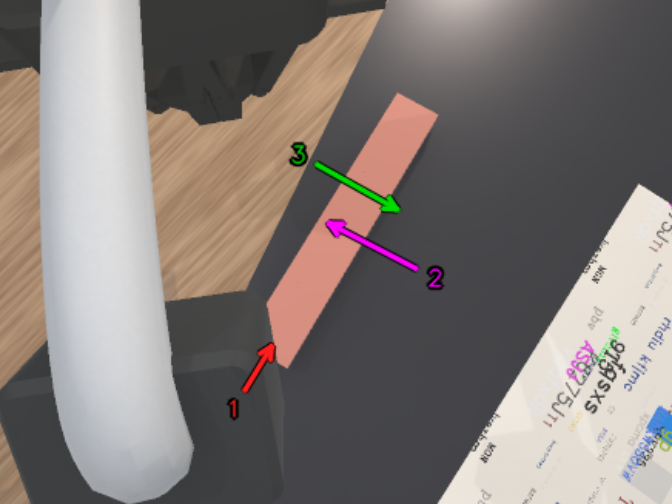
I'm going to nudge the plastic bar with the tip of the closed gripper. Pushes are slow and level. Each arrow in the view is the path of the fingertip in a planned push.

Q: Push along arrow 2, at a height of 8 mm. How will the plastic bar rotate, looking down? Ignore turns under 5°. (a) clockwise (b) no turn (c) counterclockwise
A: a
